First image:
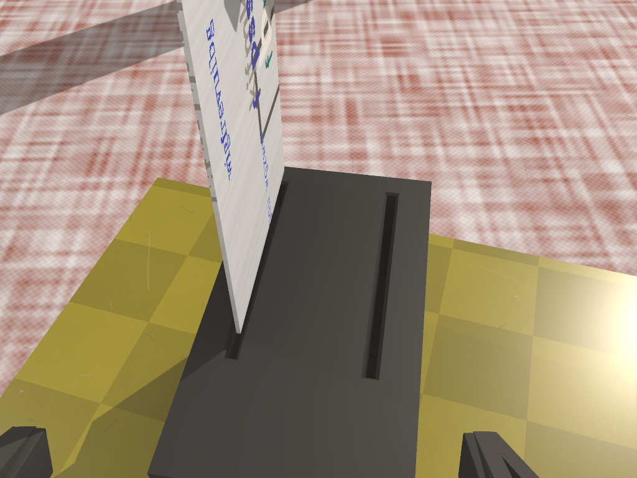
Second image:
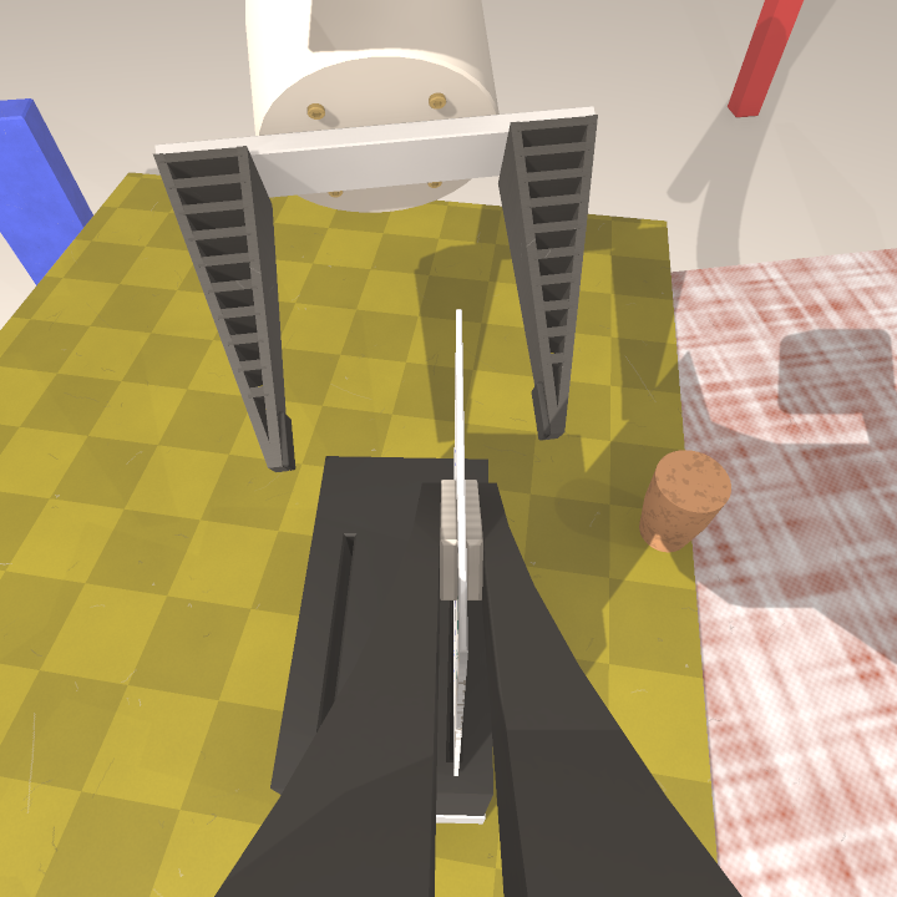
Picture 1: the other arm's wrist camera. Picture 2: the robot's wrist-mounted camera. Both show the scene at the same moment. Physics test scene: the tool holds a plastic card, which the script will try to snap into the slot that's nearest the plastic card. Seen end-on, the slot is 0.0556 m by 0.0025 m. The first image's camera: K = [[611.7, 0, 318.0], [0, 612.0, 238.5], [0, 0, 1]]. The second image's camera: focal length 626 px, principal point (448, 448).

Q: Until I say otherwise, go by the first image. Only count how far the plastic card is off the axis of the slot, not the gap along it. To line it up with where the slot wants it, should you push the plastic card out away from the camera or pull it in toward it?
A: Pull in
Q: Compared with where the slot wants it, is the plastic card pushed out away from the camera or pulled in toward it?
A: Pushed out
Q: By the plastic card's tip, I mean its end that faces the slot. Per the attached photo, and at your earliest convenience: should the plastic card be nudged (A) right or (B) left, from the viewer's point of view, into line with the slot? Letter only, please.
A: B
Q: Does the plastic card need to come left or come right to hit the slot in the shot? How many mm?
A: Left, 1 mm
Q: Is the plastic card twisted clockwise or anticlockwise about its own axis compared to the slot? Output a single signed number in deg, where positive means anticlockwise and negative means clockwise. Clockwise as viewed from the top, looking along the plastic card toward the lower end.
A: 1
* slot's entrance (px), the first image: (259, 258)
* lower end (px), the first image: (263, 242)
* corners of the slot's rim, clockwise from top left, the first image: (277, 182), (286, 183), (235, 357), (223, 356)
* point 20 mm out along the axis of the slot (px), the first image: (252, 198)
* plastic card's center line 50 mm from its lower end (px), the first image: (243, 60)
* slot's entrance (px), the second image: (456, 637)
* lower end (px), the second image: (455, 652)
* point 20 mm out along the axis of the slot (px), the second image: (457, 607)
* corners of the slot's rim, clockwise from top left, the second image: (453, 537), (462, 537), (459, 759), (448, 759)
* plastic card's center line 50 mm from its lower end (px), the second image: (457, 564)
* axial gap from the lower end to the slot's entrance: 1 mm
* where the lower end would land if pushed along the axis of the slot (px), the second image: (455, 654)
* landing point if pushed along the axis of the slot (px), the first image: (263, 245)
